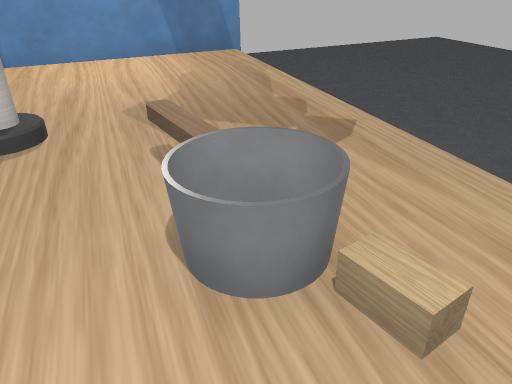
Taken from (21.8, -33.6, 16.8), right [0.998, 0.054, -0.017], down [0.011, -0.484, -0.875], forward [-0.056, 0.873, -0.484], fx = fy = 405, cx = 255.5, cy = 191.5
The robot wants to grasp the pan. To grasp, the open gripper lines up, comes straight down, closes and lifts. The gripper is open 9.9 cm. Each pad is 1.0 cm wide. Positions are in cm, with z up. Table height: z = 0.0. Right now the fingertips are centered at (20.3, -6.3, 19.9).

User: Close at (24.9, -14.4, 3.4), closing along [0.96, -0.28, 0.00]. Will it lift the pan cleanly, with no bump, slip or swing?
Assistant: No.
